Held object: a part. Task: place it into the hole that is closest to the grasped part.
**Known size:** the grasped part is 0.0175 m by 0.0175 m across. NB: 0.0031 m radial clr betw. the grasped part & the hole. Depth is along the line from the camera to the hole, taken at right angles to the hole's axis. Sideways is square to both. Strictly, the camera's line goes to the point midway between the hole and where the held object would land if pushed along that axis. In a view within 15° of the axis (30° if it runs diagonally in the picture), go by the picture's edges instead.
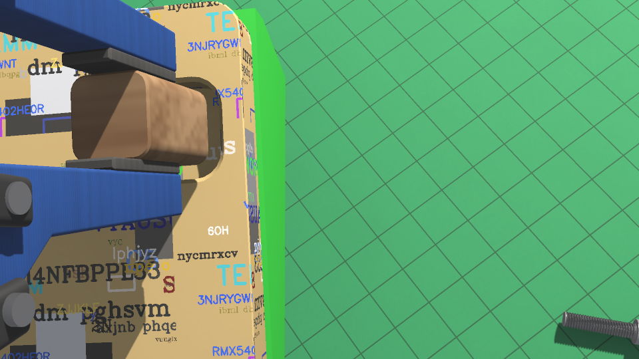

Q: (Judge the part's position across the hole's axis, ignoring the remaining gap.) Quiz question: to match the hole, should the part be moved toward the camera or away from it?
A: Away from it
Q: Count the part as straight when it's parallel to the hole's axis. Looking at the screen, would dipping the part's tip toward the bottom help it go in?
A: Yes
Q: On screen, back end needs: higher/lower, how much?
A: Higher, 5°
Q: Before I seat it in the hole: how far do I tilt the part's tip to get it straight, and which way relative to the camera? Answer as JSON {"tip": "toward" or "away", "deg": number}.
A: {"tip": "away", "deg": 6}
